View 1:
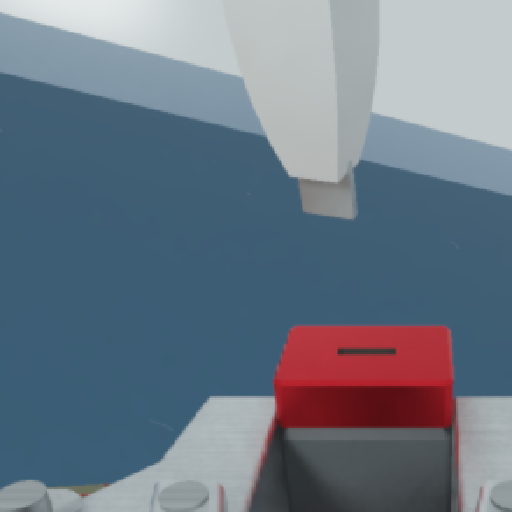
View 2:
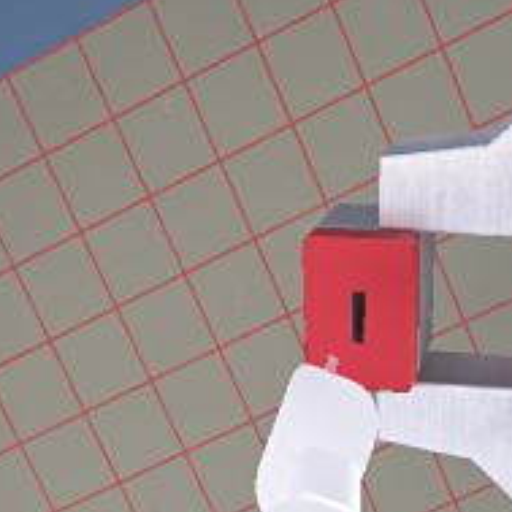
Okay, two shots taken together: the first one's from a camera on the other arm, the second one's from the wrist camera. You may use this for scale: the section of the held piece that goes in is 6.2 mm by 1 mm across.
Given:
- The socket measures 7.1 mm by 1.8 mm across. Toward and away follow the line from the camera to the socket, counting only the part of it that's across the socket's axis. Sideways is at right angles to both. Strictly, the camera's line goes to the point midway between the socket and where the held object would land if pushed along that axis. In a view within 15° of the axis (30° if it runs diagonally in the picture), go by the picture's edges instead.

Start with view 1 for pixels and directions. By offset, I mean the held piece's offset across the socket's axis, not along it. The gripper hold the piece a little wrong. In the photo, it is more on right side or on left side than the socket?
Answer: Left side
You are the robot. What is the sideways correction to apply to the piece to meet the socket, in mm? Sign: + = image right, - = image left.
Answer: +3.2 mm
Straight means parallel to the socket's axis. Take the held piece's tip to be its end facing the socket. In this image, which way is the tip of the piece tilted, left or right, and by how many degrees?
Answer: Right, 3 degrees
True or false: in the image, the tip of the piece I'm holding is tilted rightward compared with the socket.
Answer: True
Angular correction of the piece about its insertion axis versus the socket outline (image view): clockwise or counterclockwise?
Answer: counterclockwise
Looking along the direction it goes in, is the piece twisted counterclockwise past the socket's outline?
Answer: No.
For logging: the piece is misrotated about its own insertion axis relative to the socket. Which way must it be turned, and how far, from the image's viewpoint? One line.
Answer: counterclockwise 21 degrees
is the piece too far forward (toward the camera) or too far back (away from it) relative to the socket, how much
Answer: too far back, 1.8 mm
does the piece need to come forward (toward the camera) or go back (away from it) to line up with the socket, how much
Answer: forward, 1.8 mm
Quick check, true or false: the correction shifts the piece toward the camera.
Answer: True
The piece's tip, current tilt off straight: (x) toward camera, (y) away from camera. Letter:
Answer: y
